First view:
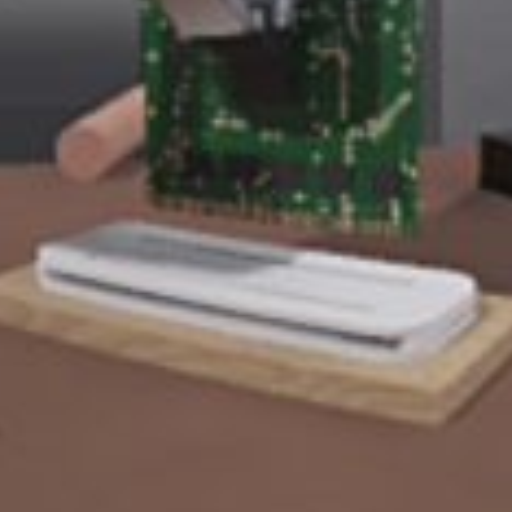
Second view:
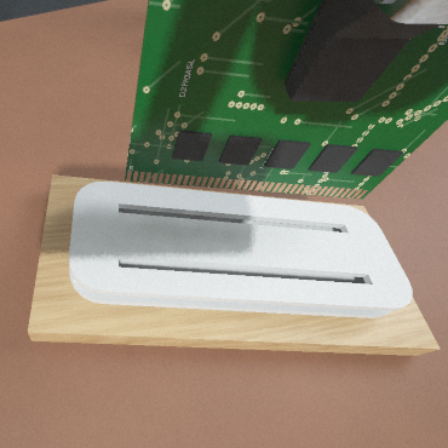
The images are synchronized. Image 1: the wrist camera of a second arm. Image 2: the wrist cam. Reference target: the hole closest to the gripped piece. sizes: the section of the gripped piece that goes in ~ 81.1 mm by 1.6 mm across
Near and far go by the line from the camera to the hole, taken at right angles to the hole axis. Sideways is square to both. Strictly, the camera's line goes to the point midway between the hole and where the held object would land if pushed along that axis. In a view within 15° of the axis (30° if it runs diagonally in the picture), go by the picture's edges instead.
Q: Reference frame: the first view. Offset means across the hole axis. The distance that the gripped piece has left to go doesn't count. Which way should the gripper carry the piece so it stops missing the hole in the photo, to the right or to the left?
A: It should carry it to the left.

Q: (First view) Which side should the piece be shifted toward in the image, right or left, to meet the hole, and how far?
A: Left, 2.4 mm

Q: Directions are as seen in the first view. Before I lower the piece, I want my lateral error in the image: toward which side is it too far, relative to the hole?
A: The right.

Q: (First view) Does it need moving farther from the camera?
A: No.

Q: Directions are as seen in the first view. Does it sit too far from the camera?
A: Yes.

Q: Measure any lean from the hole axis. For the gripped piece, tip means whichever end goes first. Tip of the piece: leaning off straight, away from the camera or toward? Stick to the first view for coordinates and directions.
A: Toward

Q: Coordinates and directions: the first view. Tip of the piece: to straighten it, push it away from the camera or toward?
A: Away

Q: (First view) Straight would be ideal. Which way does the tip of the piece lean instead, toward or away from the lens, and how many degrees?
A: Toward the lens, 2°
